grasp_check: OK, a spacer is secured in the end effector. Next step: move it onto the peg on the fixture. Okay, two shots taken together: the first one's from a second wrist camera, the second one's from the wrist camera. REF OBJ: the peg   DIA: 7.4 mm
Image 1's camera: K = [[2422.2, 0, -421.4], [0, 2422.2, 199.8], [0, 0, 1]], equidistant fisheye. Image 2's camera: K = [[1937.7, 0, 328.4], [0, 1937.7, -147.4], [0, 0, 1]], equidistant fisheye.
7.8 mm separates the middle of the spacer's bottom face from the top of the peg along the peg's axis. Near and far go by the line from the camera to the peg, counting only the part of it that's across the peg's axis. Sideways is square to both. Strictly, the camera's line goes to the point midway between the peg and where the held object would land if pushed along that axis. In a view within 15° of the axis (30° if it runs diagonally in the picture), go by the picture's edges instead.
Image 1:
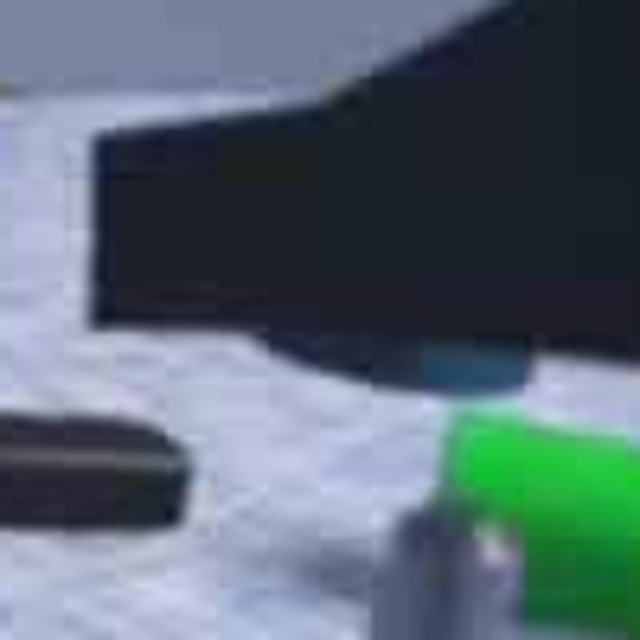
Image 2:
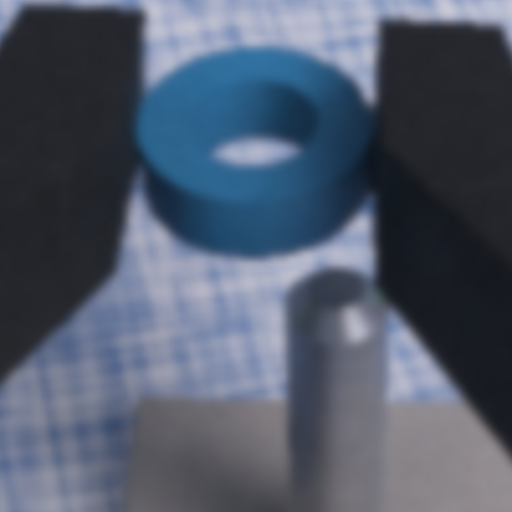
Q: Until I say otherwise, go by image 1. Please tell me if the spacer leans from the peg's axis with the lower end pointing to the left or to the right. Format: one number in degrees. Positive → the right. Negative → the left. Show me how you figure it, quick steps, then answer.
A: Lower end at [387, 356]
10 mm back along its center line: [421, 166]
If it were straight, that would be at [421, 166]
The difference has a component of 0.0 px to the right
At about 19.42 px/mm, that's 0.0 / 19.42 = 0.0 mm
Its top leans asin(0.0 / 10) = 0° that way
So: 0
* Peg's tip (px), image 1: [463, 508]
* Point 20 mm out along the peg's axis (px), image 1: [535, 137]
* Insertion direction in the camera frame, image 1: [-0.11, 0.97, 0.21]
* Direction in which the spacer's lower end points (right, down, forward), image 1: [-0.11, 0.97, 0.21]
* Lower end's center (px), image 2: [256, 181]
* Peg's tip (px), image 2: [336, 287]
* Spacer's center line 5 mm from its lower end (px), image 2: [254, 126]
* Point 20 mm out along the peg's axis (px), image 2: [336, 67]
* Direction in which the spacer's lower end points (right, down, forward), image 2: [0.00, 0.83, 0.56]
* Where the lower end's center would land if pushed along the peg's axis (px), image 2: [260, 261]
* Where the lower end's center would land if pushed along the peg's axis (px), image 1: [359, 499]
